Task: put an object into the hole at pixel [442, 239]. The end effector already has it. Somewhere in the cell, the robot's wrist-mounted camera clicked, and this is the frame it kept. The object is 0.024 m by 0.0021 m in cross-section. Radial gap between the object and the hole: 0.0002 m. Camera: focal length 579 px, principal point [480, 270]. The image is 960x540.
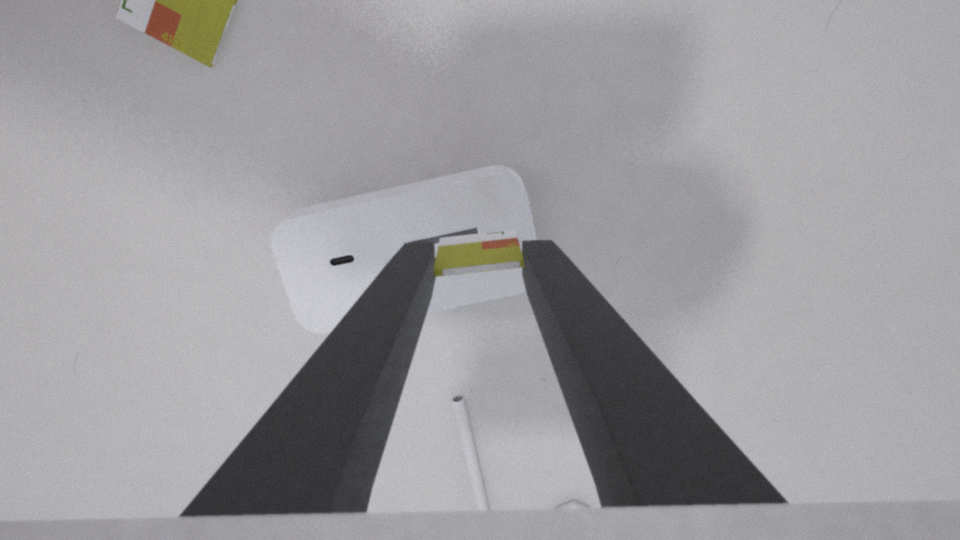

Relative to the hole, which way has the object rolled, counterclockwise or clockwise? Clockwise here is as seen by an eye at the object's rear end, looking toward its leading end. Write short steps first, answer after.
Across its leading end, its midline runs from [440, 240] to [515, 232]
Matched to the hole, that would run from [441, 244] to [515, 228]
So it's rolled about 6° clockwise
So: clockwise

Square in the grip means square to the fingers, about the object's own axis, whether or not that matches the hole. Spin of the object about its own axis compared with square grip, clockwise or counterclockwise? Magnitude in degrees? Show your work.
Across its leading end, its midline runs from [440, 240] to [515, 232]
Square in the fingers, that would run from [440, 237] to [516, 235]
So it's rolled about 5° counterclockwise
So: counterclockwise, 5°

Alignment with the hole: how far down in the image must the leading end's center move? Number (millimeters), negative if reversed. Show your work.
Leading end at [478, 236], hole at [442, 239]
Gap along the axis ≈ 11.6 mm
Pushed straight in, it lands at [477, 227]
Its miss has a component of 11.2 px up in the image
Scale that way ≈ 2.88 px/mm
Offset = 11.2 / 2.88 = 3.9 mm
So: 3.9

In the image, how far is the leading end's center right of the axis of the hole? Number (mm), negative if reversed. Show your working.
Leading end at [478, 236], hole at [442, 239]
Gap along the axis ≈ 11.6 mm
Pushed straight in, it lands at [477, 227]
Its miss has a component of 35.7 px right
Scale that way ≈ 2.98 px/mm
Offset = 35.7 / 2.98 = 12.0 mm
So: 12.0

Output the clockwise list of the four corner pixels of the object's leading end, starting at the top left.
[440, 237], [515, 229], [516, 235], [440, 244]

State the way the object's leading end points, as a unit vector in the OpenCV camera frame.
[-0.01, -0.32, 0.95]

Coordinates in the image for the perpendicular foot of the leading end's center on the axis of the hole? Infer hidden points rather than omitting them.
[440, 248]

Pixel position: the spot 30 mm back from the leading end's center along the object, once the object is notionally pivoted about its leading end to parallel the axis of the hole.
[478, 266]

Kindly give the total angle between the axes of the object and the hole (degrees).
0°
